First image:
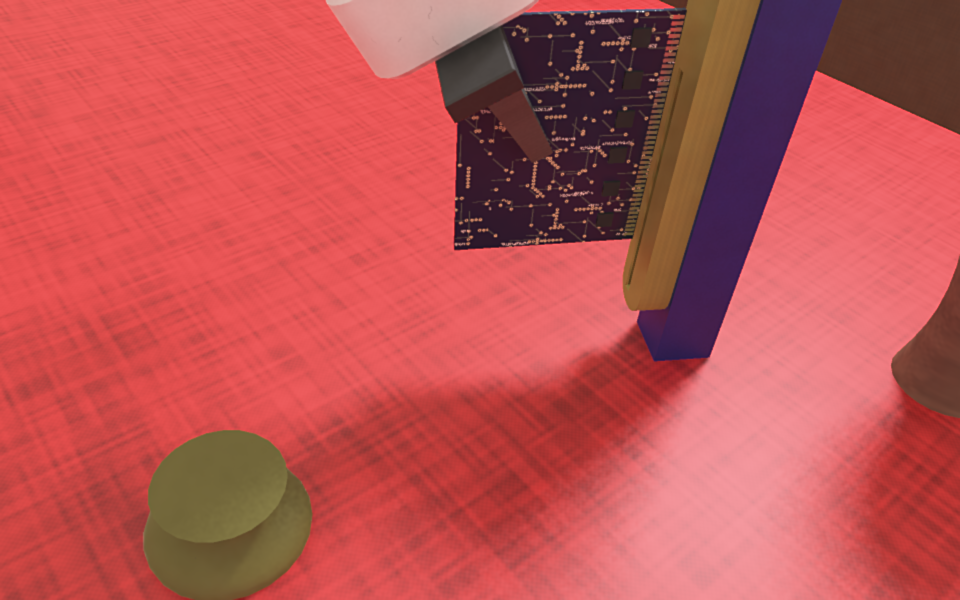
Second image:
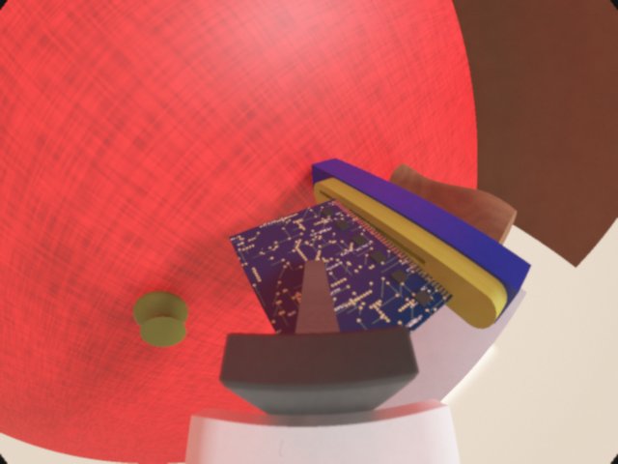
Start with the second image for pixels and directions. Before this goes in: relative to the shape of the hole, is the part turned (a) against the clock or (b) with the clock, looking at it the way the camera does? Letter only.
b
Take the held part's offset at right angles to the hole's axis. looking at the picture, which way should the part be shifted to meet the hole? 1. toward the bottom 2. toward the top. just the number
2
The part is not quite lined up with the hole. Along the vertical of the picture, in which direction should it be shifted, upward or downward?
Upward
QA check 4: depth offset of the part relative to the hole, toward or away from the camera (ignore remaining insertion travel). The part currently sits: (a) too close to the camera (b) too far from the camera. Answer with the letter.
a
